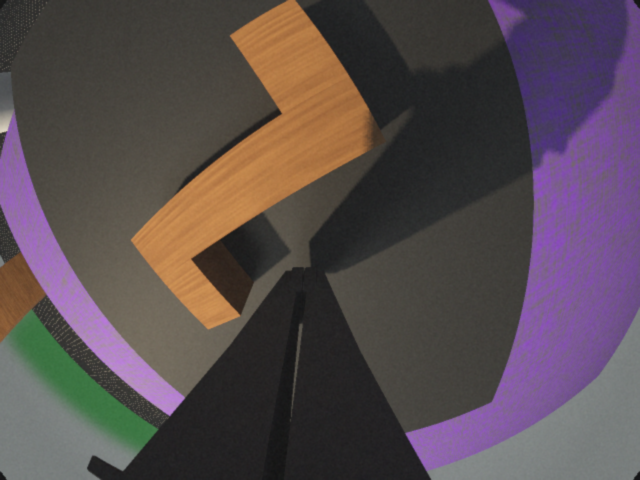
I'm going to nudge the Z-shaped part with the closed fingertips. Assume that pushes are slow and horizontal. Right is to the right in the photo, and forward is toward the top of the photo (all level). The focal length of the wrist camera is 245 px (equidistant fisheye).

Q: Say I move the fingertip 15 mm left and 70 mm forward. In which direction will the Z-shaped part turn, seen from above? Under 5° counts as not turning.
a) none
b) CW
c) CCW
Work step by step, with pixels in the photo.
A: The push goes from (305, 283) to (265, 141).
In the photo, it goes mostly up.
The center of mass is at (238, 186).
The push's line passes right of the center of mass.
Pushing up, right of the center of mass, turns it counterclockwise.
Answer: c

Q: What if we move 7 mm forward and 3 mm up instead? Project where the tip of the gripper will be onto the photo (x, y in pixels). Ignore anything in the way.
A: (304, 276)

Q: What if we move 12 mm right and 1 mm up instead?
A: (328, 284)
